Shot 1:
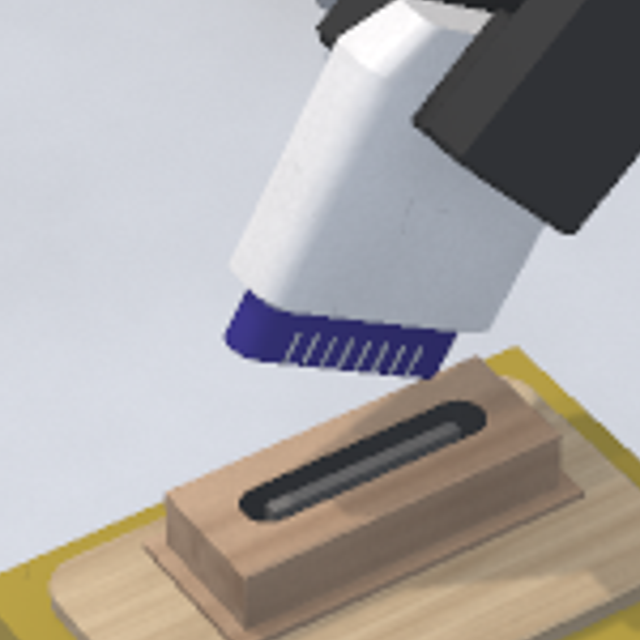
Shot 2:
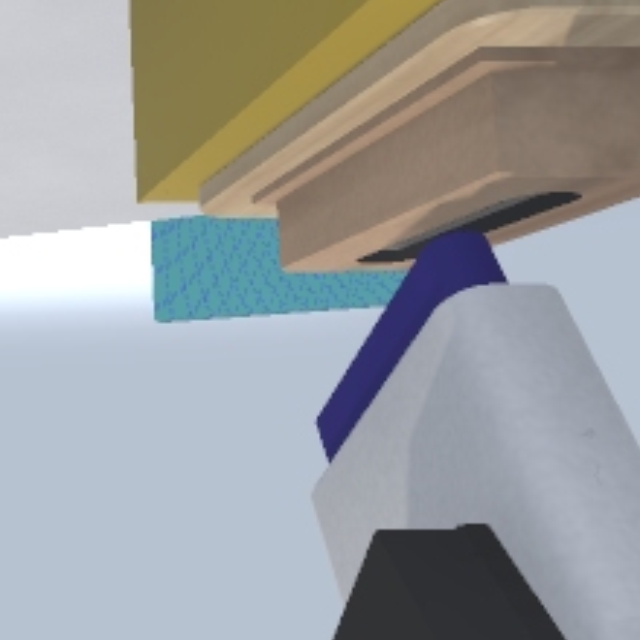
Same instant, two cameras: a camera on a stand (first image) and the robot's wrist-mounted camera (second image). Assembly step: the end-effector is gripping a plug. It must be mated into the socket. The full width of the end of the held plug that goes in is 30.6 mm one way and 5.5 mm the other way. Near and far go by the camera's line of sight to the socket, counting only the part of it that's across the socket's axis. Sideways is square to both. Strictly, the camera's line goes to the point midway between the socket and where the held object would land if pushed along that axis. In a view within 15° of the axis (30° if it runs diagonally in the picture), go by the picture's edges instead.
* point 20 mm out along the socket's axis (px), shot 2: (468, 446)

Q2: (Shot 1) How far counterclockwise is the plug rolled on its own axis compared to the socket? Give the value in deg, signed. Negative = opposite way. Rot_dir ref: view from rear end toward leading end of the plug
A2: 0

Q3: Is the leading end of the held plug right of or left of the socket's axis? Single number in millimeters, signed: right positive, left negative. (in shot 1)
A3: -4
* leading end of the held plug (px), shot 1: (331, 358)

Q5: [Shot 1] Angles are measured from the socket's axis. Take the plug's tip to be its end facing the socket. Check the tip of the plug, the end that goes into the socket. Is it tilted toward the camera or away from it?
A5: Toward the camera
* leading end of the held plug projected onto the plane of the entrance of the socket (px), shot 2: (385, 233)
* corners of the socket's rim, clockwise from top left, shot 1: (230, 497), (463, 393), (496, 424), (261, 529)
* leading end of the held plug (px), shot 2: (391, 340)
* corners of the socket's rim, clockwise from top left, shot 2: (346, 263), (521, 193), (597, 192), (403, 262)
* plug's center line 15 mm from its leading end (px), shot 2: (446, 481)
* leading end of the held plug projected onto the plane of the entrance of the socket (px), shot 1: (330, 428)
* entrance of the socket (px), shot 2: (453, 233)
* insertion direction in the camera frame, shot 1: [0.04, 0.69, 0.73]

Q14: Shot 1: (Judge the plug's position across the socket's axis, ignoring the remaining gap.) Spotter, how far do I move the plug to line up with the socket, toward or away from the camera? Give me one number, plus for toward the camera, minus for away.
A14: +5 mm

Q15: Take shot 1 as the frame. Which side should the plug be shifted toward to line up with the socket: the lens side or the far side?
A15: the lens side
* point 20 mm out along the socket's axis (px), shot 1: (366, 318)

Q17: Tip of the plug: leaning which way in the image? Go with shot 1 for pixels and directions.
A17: Left

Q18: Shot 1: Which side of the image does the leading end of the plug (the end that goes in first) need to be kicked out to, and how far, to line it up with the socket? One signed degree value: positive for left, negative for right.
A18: -25°
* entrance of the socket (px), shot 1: (364, 460)

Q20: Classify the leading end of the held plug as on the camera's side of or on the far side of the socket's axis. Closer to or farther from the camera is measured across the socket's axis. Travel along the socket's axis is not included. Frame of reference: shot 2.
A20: camera's side

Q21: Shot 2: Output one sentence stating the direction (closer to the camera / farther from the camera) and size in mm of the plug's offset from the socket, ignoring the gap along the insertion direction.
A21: The plug is 3 mm closer to the camera.

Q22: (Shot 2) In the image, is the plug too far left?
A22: Yes

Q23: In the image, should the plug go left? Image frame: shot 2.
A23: No

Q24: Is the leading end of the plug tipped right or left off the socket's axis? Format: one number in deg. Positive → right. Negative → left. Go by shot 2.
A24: -14

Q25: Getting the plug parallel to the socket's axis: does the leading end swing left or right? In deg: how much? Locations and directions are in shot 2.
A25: right, 14°
